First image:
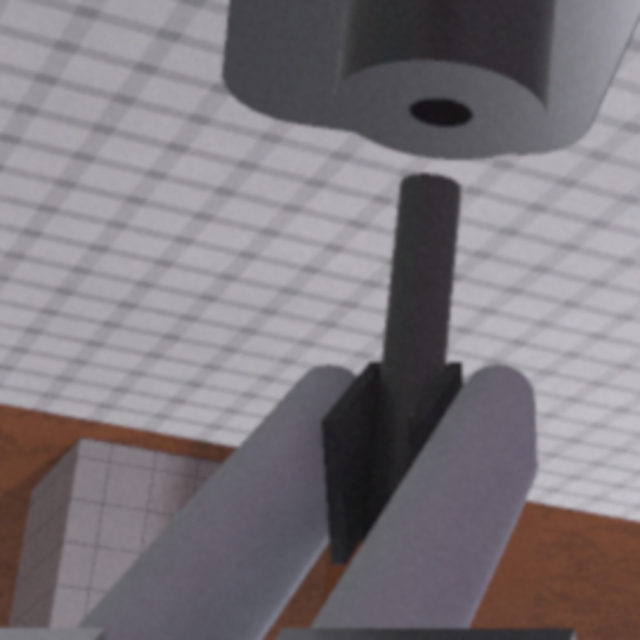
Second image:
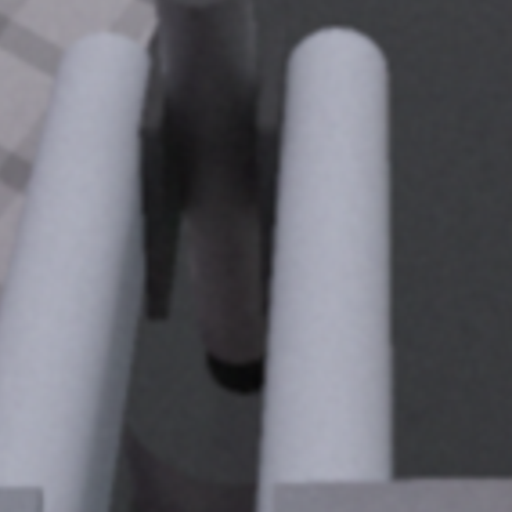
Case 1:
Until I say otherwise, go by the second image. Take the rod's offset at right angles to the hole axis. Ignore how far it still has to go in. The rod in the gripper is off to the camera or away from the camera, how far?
To the camera, 1.3 mm.
